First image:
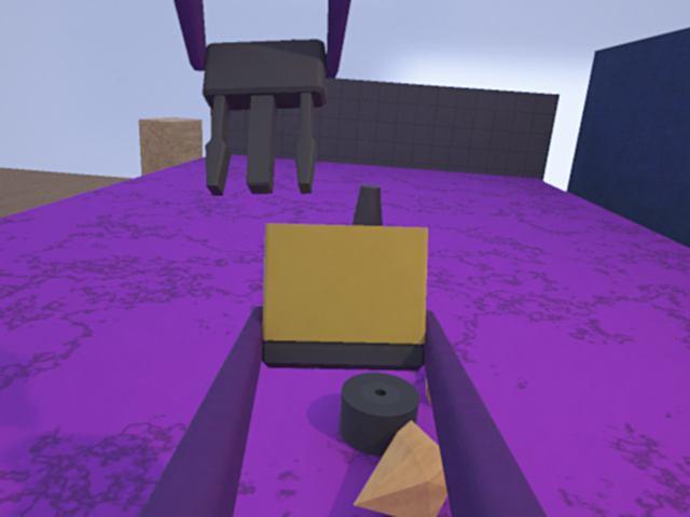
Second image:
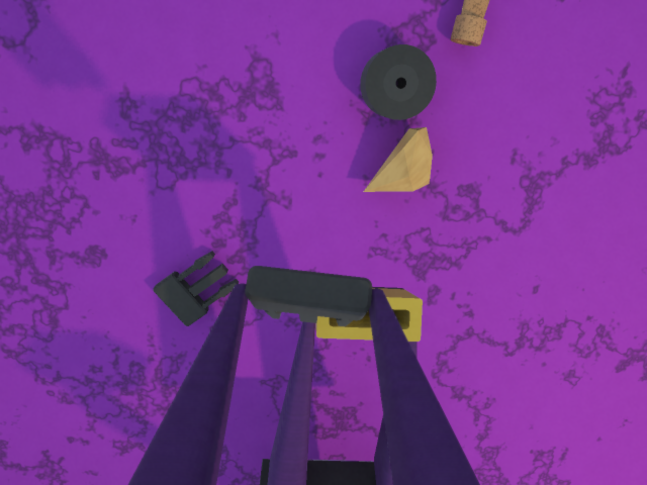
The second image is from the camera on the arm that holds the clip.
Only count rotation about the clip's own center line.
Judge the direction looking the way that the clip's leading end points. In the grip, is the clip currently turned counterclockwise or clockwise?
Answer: clockwise
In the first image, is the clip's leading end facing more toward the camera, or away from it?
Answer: toward
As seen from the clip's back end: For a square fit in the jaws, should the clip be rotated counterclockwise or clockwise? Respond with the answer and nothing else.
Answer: counterclockwise
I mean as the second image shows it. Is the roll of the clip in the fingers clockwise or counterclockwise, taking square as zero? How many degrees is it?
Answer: 5° clockwise
